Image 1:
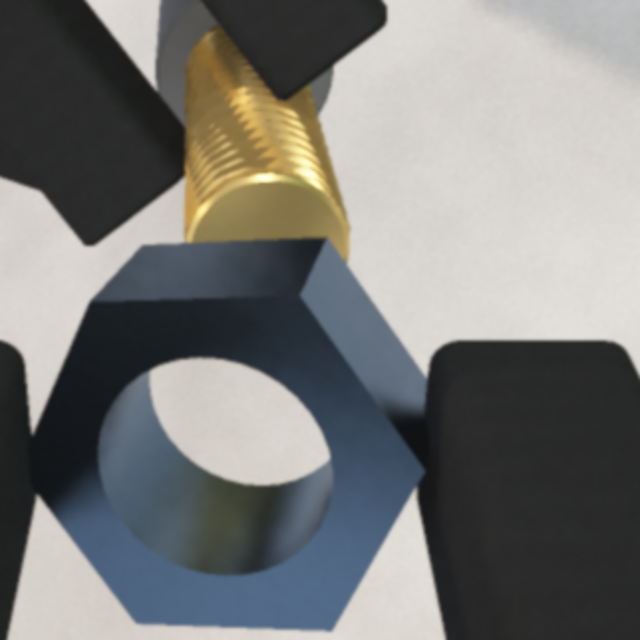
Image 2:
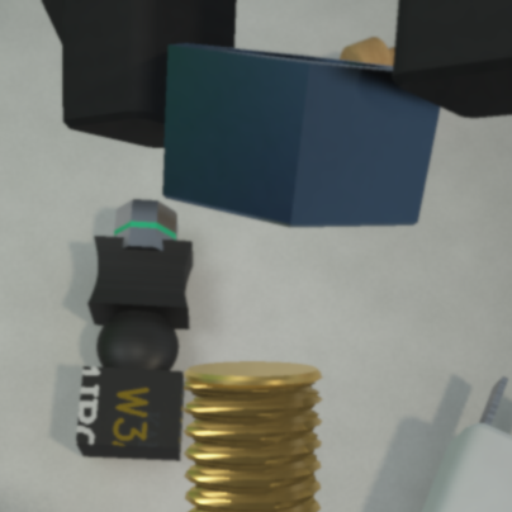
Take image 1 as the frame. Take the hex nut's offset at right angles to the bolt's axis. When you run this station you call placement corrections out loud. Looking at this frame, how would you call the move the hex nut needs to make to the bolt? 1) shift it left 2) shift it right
2
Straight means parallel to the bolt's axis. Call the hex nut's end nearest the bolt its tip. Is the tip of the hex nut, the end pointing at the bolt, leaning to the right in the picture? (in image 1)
Yes
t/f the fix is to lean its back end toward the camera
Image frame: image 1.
false
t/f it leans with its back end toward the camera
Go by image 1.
true
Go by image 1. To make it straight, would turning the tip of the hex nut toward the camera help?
Yes
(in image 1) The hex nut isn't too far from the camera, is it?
Yes, it is.
